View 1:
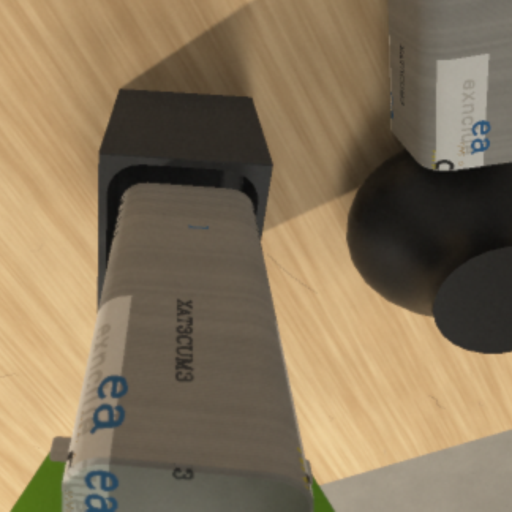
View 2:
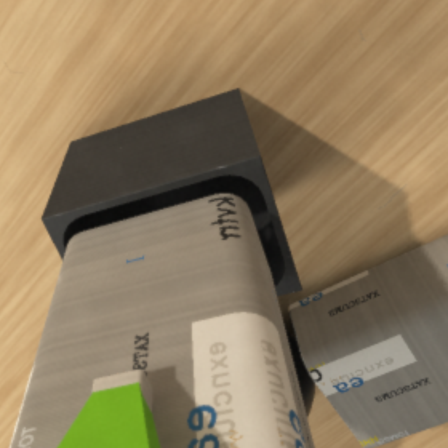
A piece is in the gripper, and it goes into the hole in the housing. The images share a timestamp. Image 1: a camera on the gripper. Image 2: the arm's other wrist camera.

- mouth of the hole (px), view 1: (177, 256)
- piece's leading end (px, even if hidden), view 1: (181, 264)
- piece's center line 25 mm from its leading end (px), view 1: (180, 322)
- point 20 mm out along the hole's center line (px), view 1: (176, 300)
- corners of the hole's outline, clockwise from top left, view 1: (107, 161), (262, 172), (237, 338), (104, 327)
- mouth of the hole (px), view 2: (173, 255)
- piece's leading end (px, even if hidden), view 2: (168, 263)
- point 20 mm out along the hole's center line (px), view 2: (173, 300)
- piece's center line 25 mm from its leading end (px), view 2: (168, 322)
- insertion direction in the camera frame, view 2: [0.07, -0.42, 0.91]
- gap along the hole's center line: 1.2 mm
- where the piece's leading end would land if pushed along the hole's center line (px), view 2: (168, 261)
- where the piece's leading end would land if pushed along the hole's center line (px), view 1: (181, 262)
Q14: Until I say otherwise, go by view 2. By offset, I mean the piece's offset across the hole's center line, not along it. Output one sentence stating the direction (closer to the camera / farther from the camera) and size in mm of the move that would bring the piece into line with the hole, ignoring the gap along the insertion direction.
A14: Move it 2.1 mm closer to the camera.
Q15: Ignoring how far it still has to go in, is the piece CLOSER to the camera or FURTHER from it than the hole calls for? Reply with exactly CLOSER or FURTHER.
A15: FURTHER
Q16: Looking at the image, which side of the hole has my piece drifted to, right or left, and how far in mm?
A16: Left, 1.5 mm
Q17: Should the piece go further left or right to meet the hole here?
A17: right
